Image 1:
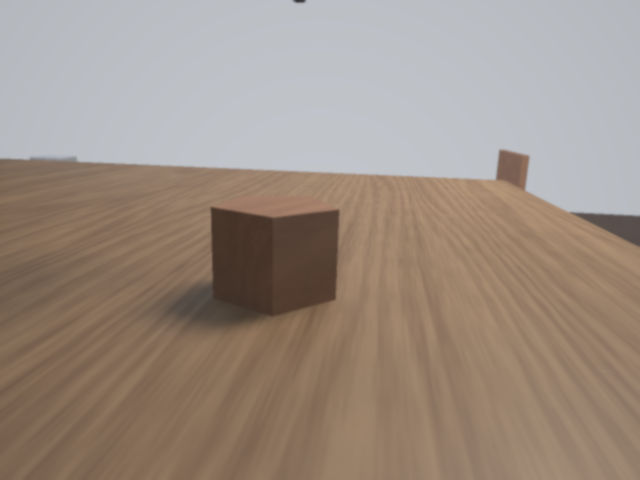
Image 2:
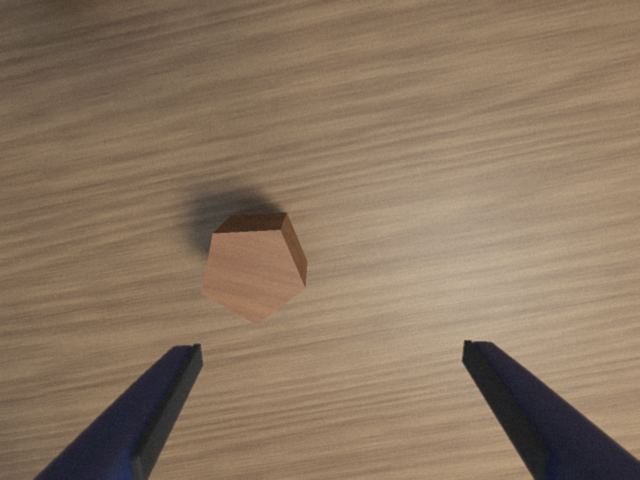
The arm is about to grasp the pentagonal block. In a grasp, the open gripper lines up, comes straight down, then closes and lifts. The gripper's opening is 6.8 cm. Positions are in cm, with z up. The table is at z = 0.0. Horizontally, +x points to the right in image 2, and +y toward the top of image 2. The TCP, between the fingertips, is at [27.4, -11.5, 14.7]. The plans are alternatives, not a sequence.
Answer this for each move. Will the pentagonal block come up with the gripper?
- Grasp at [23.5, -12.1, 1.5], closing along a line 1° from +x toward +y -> Yes.
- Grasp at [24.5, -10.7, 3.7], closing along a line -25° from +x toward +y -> No.
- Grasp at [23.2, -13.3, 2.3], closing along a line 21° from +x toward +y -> Yes.
